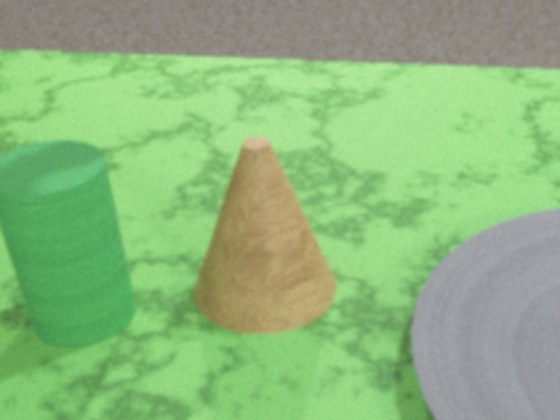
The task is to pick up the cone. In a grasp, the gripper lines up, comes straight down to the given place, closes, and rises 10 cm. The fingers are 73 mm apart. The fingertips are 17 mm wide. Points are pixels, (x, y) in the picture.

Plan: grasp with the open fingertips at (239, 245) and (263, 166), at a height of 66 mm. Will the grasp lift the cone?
Yes.
